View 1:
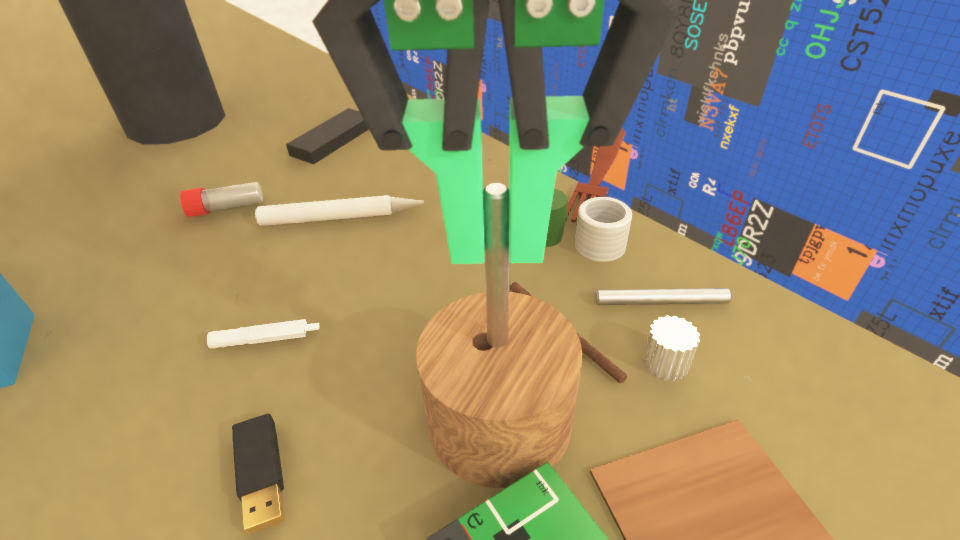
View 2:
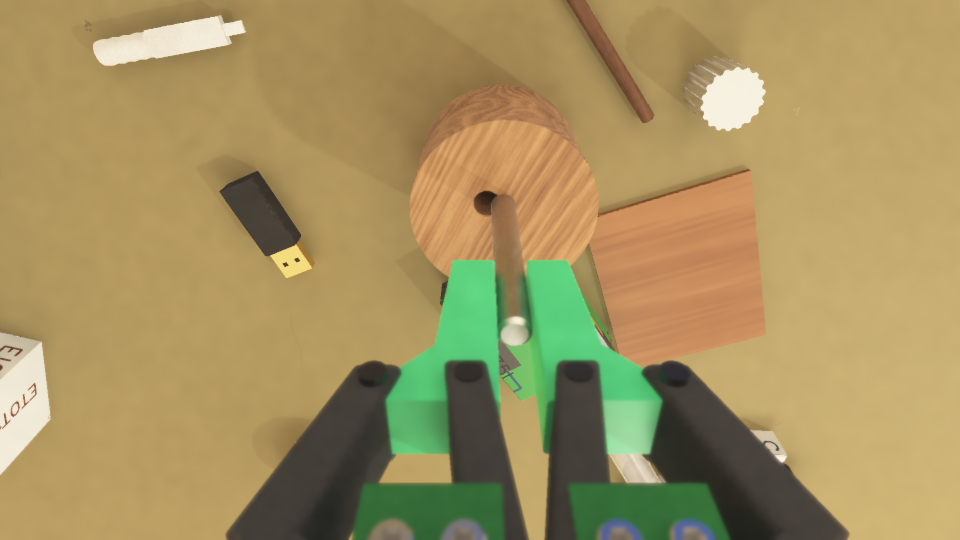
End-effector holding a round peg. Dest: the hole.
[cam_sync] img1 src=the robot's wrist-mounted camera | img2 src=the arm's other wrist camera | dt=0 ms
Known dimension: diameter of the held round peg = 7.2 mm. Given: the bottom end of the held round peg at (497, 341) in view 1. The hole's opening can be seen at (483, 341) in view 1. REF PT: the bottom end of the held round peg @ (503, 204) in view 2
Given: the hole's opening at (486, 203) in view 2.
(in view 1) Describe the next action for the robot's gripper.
Shift the round peg 4.8 mm left. Then slide it straight in.
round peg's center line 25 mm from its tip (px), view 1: (497, 288)
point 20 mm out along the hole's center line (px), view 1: (482, 299)
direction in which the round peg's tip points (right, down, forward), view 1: [0.03, 0.75, 0.67]
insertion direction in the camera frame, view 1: [0.03, 0.75, 0.67]
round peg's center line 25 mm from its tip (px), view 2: (506, 245)
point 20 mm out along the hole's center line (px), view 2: (487, 235)
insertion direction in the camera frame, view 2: [0.00, -0.52, 0.86]
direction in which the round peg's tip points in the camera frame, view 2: [0.00, -0.52, 0.86]
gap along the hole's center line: 0.1 mm
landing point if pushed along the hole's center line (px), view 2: (503, 204)
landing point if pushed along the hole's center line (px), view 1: (497, 341)
